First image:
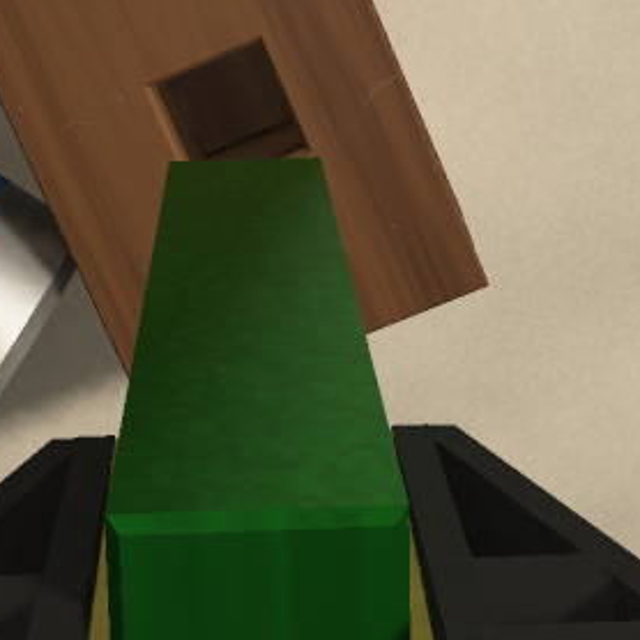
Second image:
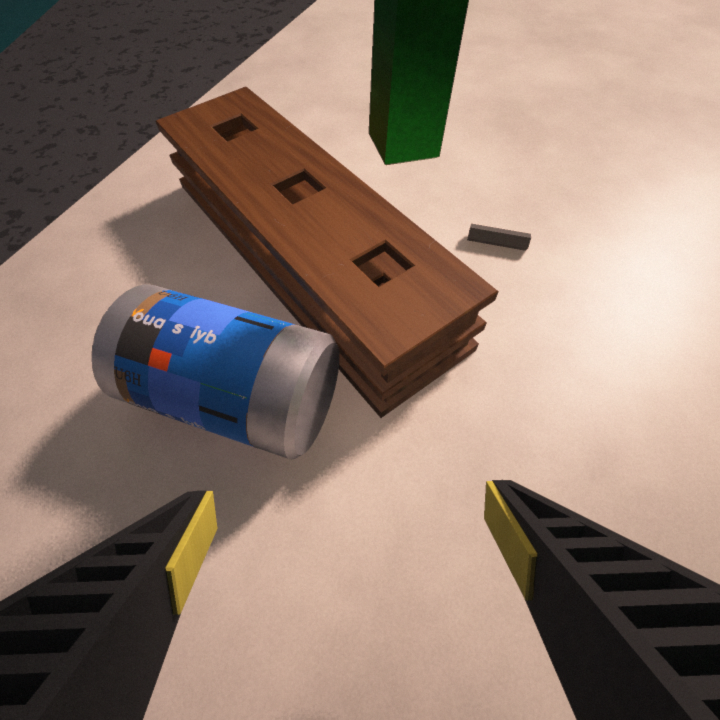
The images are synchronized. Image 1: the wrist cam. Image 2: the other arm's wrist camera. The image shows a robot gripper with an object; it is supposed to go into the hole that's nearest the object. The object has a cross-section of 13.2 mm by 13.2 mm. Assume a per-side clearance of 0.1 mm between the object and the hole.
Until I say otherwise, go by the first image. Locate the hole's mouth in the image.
[227, 118]
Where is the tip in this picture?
[246, 230]
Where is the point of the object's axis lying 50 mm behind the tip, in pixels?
[255, 483]
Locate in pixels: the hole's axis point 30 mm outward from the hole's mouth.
[211, 190]
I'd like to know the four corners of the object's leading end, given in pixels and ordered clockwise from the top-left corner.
[177, 166], [312, 162], [315, 293], [181, 297]
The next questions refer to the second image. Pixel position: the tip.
[402, 147]
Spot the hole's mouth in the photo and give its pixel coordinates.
[381, 262]
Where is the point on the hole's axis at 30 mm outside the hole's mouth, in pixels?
[385, 177]
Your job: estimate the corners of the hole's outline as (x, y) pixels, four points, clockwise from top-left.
[351, 260], [385, 241], [412, 265], [378, 285]
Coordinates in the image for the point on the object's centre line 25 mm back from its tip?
[417, 20]
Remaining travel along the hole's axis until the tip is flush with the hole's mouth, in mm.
38.2 mm
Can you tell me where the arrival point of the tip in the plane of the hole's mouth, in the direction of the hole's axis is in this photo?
[394, 263]
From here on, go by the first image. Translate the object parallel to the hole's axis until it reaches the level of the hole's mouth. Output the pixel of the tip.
[259, 130]
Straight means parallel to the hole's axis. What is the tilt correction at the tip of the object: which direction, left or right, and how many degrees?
Right, 3°
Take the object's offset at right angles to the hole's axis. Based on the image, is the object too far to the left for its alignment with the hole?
No
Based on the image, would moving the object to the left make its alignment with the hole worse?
No
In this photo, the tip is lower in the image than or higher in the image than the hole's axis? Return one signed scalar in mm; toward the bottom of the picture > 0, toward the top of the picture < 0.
1.4
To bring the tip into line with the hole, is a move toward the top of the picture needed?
yes
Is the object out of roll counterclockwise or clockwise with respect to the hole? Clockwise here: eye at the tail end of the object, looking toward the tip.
clockwise
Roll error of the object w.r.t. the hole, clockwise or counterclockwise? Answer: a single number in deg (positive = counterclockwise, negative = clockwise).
-22
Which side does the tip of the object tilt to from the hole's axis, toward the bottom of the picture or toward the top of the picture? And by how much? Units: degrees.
down, 1°
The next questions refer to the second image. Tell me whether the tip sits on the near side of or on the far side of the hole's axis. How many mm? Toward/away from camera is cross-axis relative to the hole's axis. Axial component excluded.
near side, 0.2 mm
